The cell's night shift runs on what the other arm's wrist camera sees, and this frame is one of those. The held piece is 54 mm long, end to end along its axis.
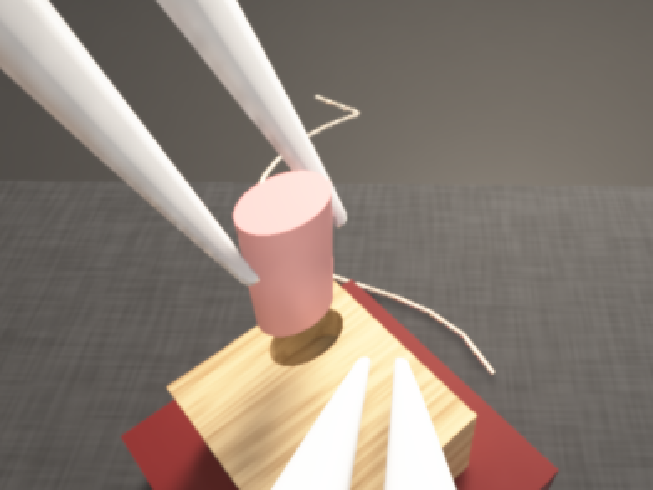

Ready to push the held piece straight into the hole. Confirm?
No. Swing the held piece's top 5 degrees left and 5 degrees away from the camera, pivoting on its tip. Twist it 2 degrees clockwise, as seen from its top. Move the held piece 1 mm right and 1 mm towards the camera. Then push it straight in.
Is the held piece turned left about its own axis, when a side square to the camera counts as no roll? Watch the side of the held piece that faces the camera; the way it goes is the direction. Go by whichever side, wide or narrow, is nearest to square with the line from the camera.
no
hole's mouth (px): [306, 335]
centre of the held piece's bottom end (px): [295, 306]
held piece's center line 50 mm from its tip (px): [285, 210]
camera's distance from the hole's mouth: 22.2 cm
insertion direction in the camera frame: [0.01, 0.63, 0.78]
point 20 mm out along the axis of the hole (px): [298, 304]
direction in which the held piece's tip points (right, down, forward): [-0.10, 0.59, 0.80]
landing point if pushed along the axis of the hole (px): [304, 335]
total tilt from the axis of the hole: 7 degrees
